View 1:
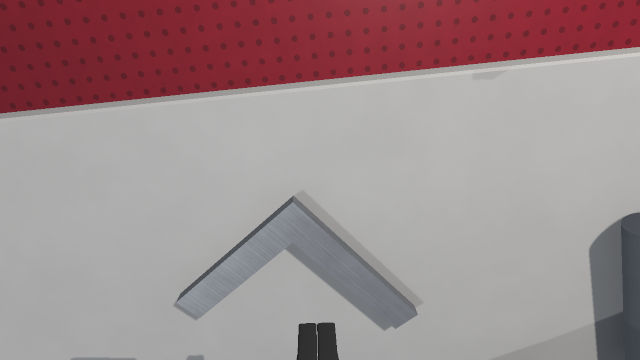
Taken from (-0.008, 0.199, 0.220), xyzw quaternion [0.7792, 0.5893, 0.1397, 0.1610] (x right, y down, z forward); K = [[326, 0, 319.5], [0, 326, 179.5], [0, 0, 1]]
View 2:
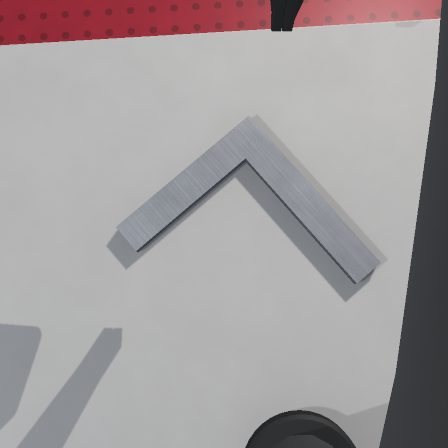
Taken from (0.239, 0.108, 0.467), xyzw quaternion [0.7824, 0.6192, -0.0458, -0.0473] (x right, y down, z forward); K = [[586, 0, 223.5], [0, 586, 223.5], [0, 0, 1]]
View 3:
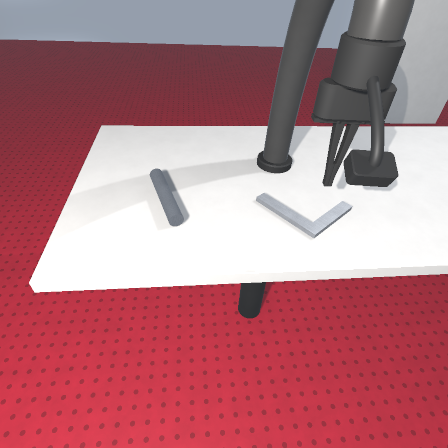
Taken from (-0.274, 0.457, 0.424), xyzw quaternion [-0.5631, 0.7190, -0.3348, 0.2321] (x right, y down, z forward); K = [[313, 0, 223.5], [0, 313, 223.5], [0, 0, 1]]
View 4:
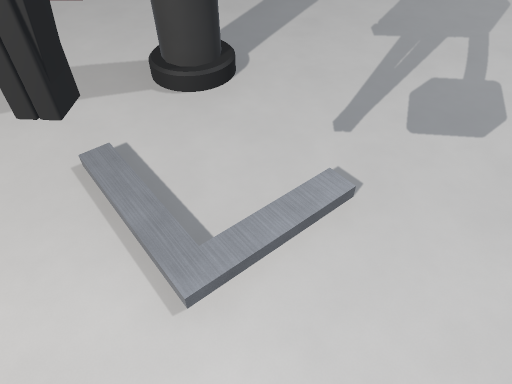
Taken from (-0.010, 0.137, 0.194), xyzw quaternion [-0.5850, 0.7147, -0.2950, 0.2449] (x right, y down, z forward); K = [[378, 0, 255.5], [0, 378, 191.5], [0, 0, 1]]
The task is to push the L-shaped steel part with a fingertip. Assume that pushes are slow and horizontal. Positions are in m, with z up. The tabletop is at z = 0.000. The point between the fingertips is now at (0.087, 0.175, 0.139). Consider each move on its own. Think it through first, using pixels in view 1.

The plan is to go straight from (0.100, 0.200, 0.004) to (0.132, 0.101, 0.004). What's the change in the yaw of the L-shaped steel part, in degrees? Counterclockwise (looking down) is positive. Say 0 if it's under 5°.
Center of mass: (300, 268)
Path: (351, 185) to (240, 250)
Looking along the push, its line passes 0.041 m right of the center of mass.
Pushing on the right turns it counterclockwise.
Answer: 34

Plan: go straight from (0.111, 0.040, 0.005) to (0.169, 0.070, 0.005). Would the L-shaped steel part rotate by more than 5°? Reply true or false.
Center of mass: (300, 268)
Path: (158, 249) to (222, 294)
Looking along the push, its line passes 0.067 m right of the center of mass.
Pushing on the right turns it counterclockwise.
Answer: true

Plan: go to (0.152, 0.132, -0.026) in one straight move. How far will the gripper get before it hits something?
Path of the gripper's tip: (317, 335) to (288, 239)
Height above the table: 0.139 m to -0.026 m
After 0.142 m, a finger hits the L-shaped steel part at (291, 242).
Answer: About 0.142 m

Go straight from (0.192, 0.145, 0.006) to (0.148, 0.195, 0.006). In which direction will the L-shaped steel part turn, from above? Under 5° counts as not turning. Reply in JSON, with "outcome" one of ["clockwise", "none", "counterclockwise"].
Center of mass: (300, 268)
Path: (313, 295) to (359, 240)
Looking along the push, its line passes 0.025 m right of the center of mass.
Pushing on the right turns it counterclockwise.
Answer: {"outcome": "counterclockwise"}

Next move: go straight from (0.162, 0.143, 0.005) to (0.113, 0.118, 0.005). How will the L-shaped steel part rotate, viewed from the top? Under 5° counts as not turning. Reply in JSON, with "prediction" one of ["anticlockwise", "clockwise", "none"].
Center of mass: (300, 268)
Path: (301, 267) to (251, 226)
Looking along the push, its line passes 0.001 m right of the center of mass.
That leaves almost no lever to turn it.
Answer: {"prediction": "none"}

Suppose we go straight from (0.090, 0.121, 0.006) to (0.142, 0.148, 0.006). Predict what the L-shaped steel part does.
Center of mass: (300, 268)
Path: (245, 201) to (300, 248)
Looking along the push, its line passes 0.015 m left of the center of mass.
Pushing on the left turns it clockwise.
Answer: It slides, and turns clockwise by about 10° (seen from above).
